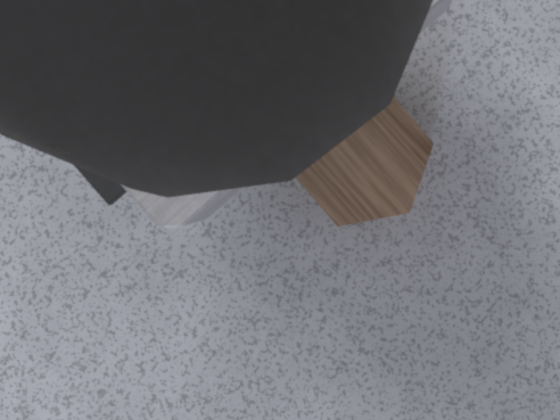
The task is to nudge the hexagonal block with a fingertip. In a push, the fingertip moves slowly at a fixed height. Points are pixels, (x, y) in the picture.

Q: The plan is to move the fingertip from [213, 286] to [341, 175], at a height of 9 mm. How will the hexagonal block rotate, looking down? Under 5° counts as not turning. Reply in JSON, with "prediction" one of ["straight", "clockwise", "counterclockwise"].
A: {"prediction": "straight"}
